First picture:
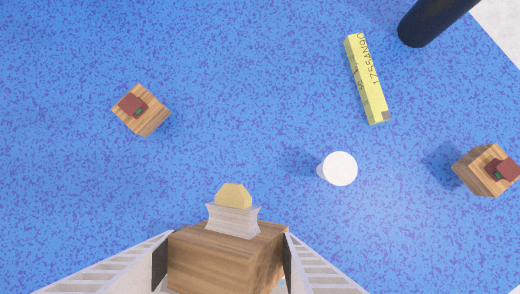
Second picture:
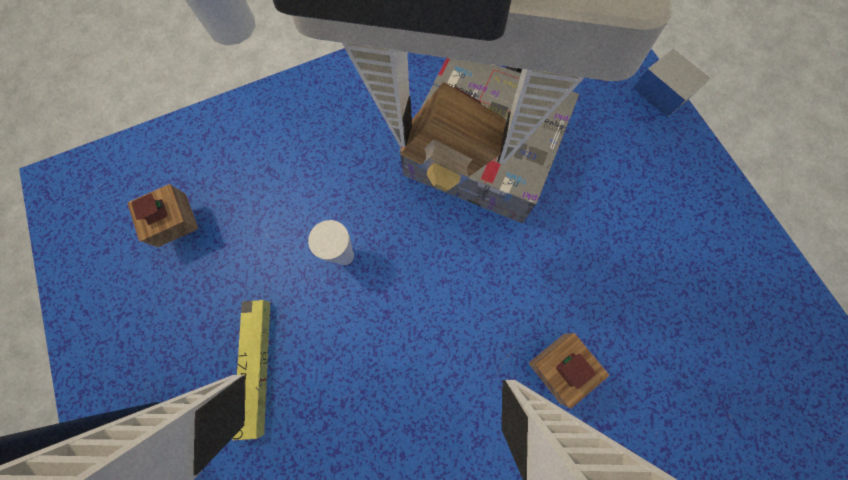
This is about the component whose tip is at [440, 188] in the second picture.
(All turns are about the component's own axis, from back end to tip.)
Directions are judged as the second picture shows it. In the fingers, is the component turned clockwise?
Yes
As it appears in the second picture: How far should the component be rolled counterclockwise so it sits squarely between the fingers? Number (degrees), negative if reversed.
+29
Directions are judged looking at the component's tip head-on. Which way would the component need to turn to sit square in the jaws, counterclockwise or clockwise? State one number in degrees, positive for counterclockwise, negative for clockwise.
+29
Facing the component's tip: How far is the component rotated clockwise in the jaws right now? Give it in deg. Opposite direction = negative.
+29
